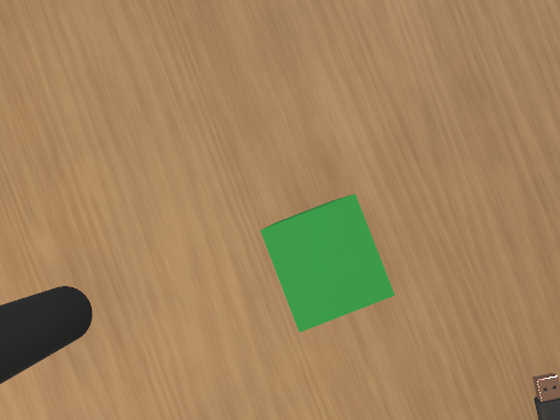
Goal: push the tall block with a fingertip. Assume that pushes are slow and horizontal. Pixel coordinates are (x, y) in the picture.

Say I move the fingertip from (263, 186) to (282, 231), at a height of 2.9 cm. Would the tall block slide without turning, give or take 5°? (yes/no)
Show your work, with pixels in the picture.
In the picture, it goes mostly down.
The center of mass is at (319, 249). Projected to the push's height, it's at (317, 245).
The push's line passes left of the center of mass.
Pushing down, left of the center of mass, turns it counterclockwise.
Answer: no
